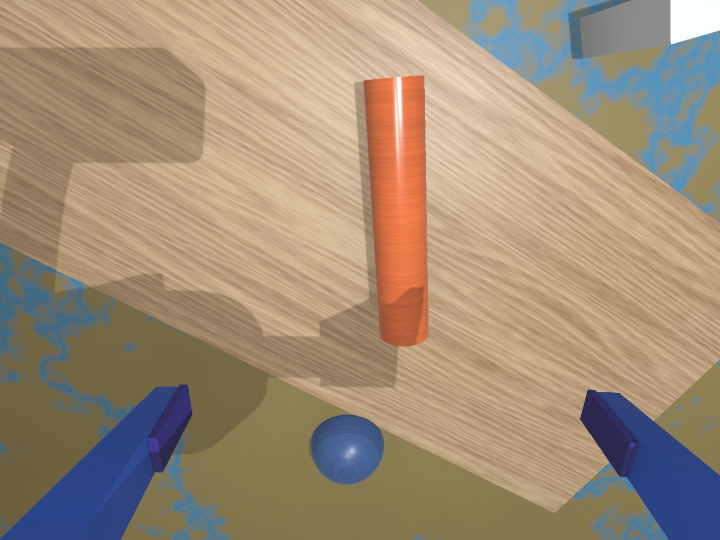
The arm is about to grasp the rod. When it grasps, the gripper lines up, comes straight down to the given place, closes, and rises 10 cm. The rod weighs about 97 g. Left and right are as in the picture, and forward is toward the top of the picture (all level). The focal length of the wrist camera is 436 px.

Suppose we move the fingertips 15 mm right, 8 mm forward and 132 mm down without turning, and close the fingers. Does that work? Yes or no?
No

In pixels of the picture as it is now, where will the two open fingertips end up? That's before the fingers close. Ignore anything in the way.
(302, 228) and (495, 231)

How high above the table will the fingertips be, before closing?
27 mm
